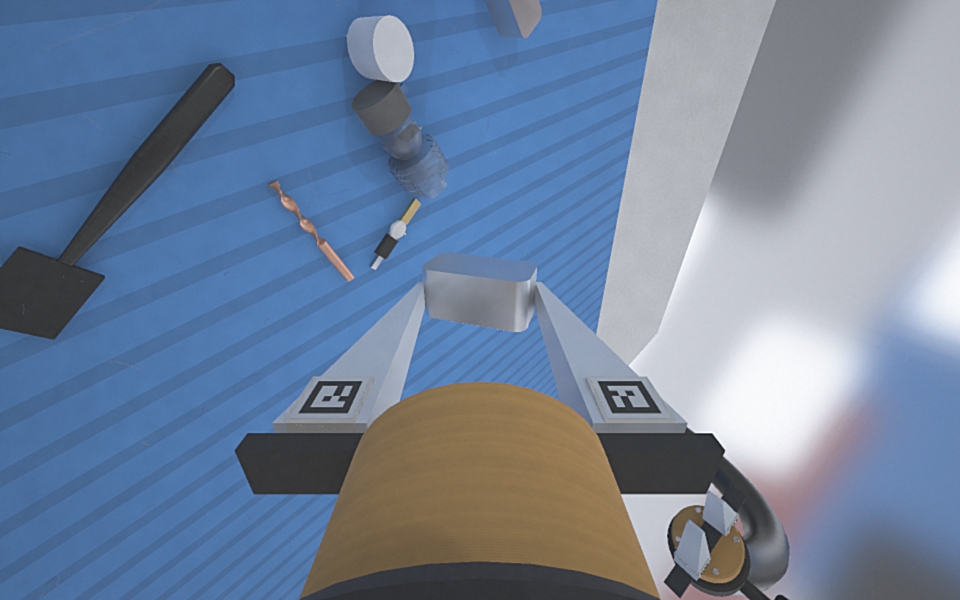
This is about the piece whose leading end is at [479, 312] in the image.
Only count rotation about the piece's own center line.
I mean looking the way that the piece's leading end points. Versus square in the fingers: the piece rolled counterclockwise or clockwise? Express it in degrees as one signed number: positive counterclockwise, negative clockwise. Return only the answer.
-19
